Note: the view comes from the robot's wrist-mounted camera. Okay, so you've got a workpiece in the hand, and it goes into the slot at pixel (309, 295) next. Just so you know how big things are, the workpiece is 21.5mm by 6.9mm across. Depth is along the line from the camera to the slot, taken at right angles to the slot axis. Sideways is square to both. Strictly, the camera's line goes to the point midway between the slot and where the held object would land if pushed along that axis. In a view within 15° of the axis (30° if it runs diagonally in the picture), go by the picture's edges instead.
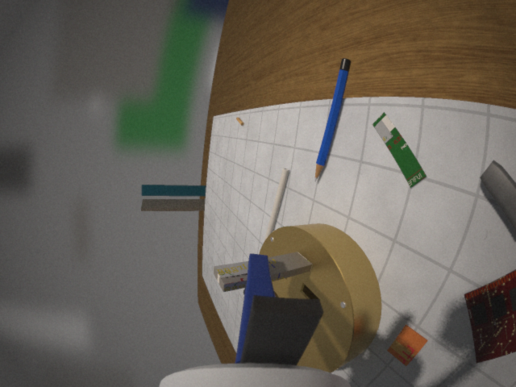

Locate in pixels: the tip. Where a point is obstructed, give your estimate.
(304, 260)
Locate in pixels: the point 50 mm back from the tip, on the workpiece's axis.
(252, 272)
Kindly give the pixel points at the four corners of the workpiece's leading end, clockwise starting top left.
(298, 252), (312, 264), (311, 270), (296, 257)
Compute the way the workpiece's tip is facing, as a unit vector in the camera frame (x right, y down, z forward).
[0.88, -0.01, 0.48]
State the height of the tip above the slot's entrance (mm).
0.6 mm
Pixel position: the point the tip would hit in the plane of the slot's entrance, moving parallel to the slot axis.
(304, 260)
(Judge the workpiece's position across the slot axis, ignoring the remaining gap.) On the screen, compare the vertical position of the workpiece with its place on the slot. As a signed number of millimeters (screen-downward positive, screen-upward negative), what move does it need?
+31.0 mm
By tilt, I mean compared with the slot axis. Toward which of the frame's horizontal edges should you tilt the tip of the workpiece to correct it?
Toward the bottom edge
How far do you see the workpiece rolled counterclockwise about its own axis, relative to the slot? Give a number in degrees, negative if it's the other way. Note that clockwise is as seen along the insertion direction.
0
